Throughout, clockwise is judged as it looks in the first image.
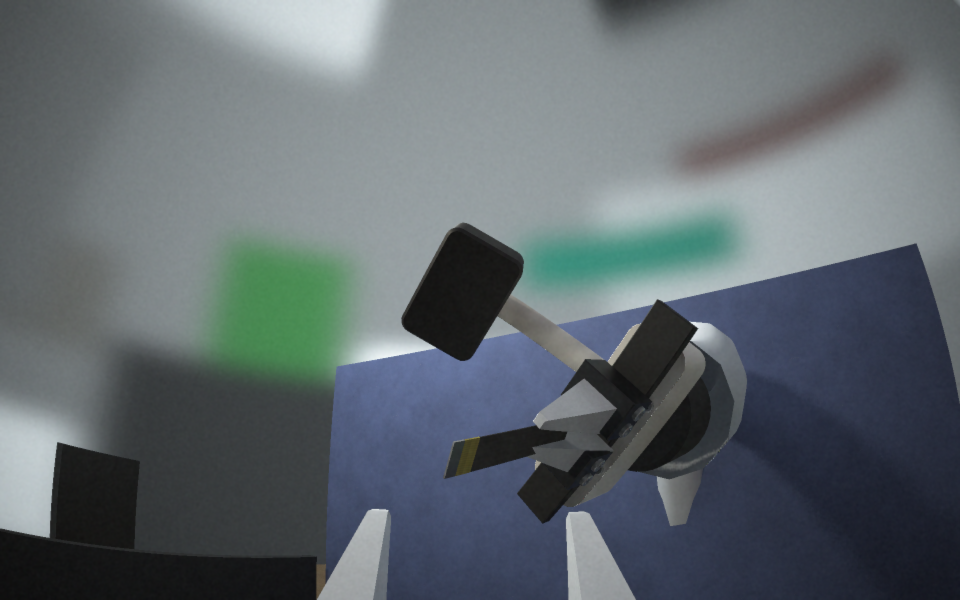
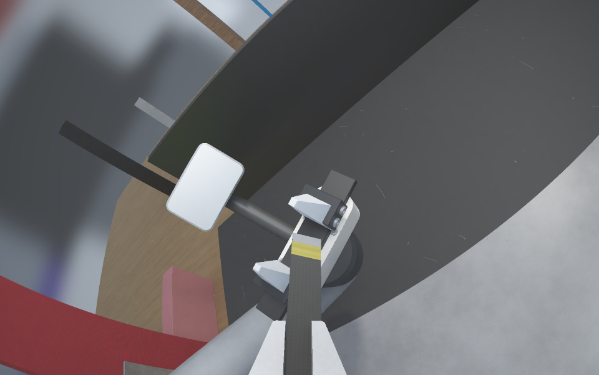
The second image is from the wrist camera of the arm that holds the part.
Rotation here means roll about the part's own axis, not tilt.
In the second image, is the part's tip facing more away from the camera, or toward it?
Away
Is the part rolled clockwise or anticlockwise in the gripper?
Anticlockwise
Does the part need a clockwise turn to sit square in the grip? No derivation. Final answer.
Yes
